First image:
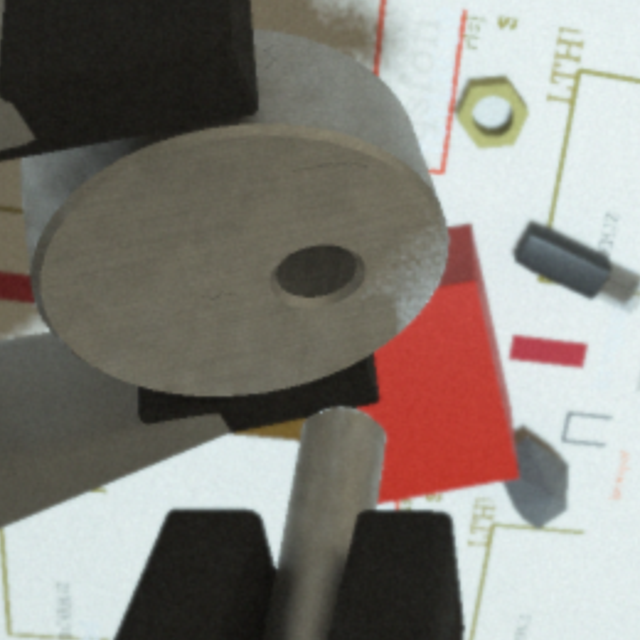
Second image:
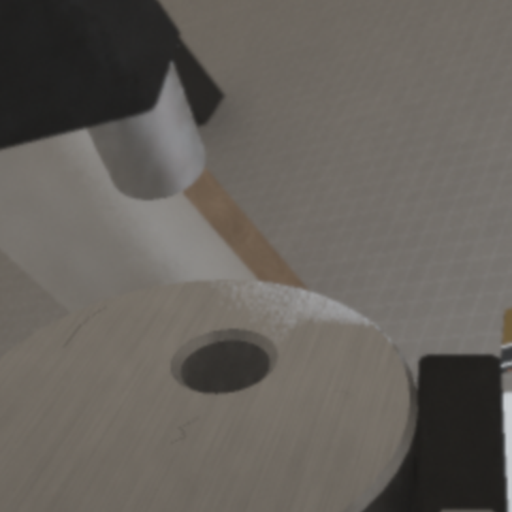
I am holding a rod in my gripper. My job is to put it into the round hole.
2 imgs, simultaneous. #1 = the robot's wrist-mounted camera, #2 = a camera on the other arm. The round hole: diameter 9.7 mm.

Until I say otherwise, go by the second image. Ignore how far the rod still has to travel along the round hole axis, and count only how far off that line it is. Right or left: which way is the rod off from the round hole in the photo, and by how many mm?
Left, 3.2 mm
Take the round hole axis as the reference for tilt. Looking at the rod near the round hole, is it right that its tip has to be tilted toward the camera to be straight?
Yes
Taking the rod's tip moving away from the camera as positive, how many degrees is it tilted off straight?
17.0°
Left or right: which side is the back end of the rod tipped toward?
Left
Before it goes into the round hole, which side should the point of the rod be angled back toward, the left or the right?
It should be angled back toward the left.
